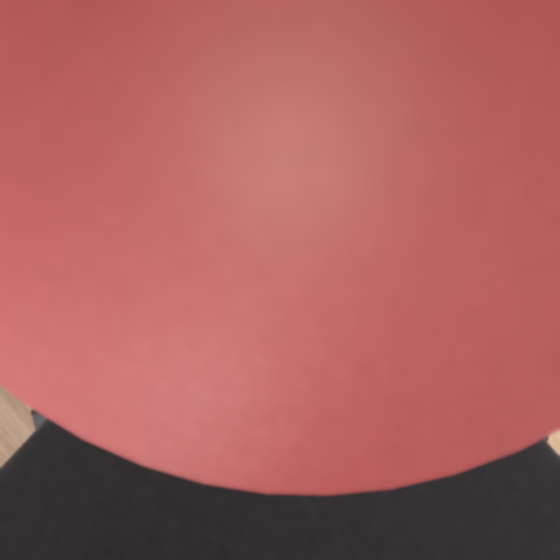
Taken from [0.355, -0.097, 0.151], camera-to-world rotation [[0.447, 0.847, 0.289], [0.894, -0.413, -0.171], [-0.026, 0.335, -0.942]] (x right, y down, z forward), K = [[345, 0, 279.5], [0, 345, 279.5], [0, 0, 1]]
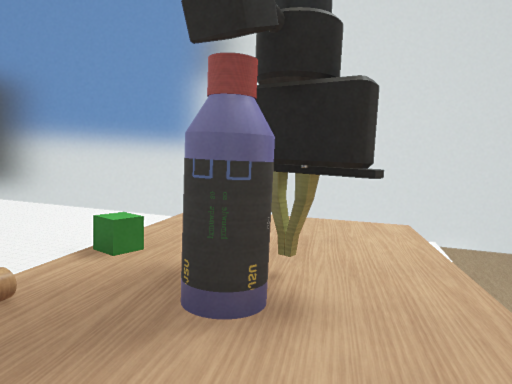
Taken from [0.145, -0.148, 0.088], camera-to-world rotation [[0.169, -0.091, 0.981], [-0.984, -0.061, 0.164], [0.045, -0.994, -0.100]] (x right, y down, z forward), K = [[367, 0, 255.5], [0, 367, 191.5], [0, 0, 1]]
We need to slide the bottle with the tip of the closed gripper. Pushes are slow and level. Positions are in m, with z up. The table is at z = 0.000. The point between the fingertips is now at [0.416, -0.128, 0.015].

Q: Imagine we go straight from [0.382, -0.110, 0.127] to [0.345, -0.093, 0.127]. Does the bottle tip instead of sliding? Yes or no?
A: Yes
